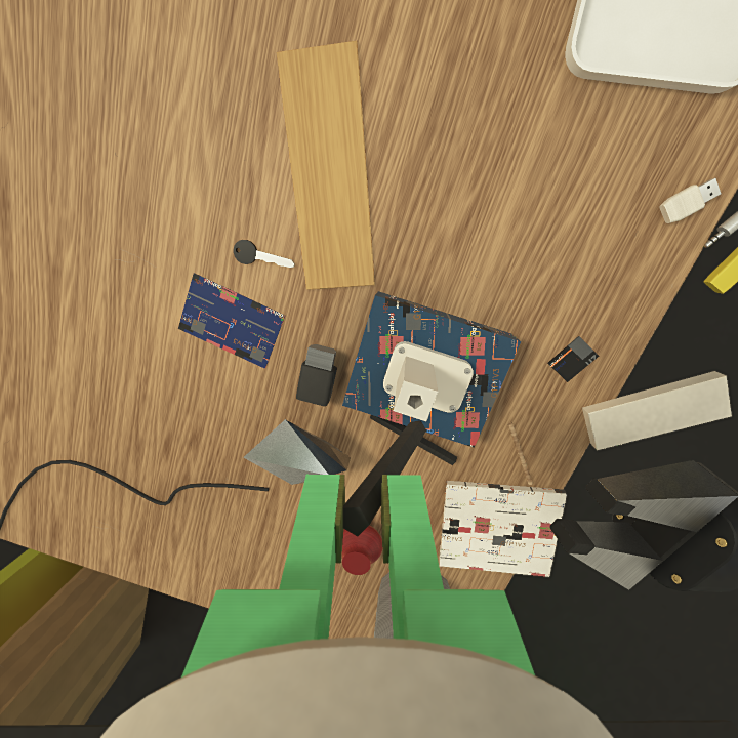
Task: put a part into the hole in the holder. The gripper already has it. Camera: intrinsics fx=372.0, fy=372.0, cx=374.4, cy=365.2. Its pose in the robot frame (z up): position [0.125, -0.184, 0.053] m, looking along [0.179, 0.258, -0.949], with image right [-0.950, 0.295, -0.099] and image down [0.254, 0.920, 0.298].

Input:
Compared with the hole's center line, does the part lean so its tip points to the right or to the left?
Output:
Right
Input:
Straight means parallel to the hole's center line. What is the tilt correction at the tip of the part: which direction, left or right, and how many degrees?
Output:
Left, 12°
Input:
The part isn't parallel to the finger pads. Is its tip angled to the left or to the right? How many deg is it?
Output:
20° right
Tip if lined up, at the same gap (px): x=415, y=435
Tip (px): x=417, y=428
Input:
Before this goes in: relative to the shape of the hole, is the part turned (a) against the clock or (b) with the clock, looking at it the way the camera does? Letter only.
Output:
a
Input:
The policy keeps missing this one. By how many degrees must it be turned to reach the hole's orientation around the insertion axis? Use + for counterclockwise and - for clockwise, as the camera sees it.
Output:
-15°
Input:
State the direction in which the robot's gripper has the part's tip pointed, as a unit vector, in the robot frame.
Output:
[-0.17, 0.21, -0.96]
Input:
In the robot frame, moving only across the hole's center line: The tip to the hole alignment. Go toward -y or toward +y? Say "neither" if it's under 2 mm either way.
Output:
+y
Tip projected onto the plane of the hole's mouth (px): x=416, y=396
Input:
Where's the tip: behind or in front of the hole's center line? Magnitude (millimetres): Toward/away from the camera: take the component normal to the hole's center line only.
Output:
4 mm in front
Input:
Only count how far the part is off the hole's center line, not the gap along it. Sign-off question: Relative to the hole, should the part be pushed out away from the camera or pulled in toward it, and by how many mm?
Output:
Out away from the camera, 4 mm
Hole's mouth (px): x=415, y=401
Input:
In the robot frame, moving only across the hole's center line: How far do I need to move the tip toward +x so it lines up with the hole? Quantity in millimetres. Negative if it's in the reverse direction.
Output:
2
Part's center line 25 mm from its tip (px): x=405, y=445
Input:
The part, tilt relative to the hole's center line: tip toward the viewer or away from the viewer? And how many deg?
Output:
9° away
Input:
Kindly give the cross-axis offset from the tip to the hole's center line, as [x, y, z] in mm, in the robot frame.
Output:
[1.7, 3.2, 0.0]
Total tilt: 15°
